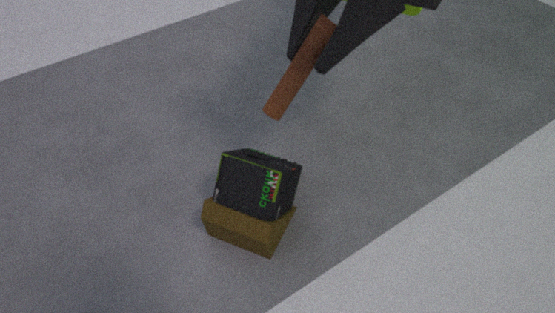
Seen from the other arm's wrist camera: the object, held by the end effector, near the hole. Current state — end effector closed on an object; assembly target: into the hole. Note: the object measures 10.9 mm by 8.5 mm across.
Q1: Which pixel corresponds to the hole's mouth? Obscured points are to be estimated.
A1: (258, 157)
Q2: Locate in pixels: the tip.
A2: (270, 114)
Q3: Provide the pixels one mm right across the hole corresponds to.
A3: 1.8
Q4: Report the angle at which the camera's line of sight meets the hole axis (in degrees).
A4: 79
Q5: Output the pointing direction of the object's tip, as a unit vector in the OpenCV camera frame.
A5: [-0.55, 0.73, 0.40]
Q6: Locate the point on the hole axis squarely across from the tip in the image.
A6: (267, 113)
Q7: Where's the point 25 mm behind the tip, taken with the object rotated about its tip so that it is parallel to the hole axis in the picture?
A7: (281, 66)
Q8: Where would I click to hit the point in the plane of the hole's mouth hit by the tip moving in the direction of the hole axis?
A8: (261, 157)
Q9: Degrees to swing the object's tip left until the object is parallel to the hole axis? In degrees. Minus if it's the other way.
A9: -19
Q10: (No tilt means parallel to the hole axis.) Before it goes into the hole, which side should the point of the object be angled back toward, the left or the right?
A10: It should be angled back toward the right.
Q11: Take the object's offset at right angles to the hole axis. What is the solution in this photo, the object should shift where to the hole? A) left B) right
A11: A
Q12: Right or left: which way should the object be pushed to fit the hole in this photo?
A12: It should be pushed to the left.
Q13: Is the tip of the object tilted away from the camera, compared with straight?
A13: Yes
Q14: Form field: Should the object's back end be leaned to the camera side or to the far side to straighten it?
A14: The back end should be leaned 12° to the far side.
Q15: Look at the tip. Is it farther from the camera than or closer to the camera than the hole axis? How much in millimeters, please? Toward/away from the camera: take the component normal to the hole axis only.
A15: Can't tell exactly from this view: somewhere between 3.0 mm closer and 9.0 mm farther. A closer look or another angle would help.
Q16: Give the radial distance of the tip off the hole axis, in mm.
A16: 1.9
